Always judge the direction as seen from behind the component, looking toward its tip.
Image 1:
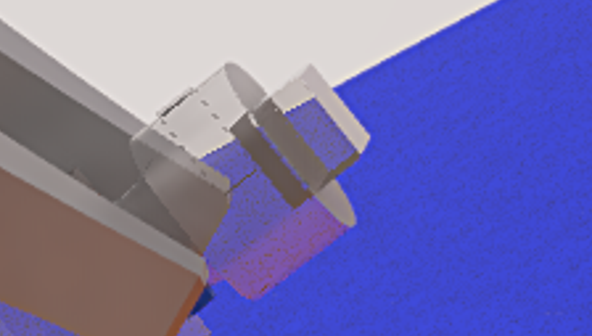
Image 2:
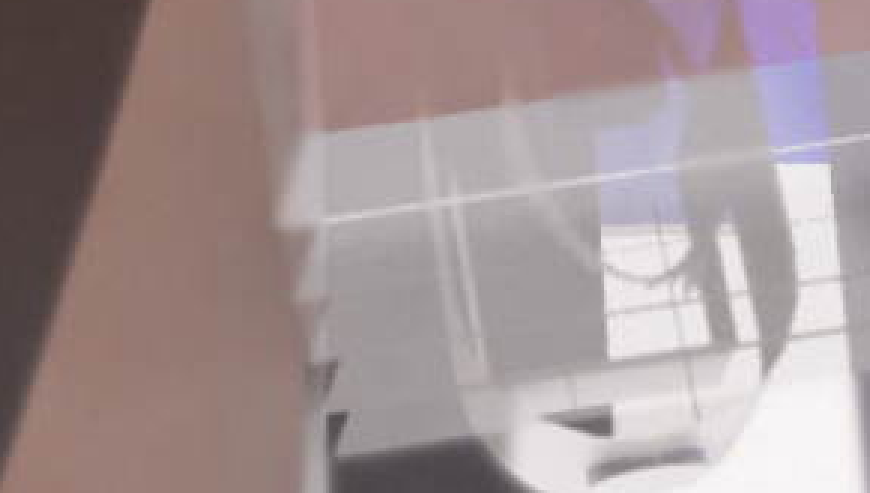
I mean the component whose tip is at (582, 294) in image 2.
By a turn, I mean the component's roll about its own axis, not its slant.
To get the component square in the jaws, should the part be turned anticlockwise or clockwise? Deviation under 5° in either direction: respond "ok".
clockwise
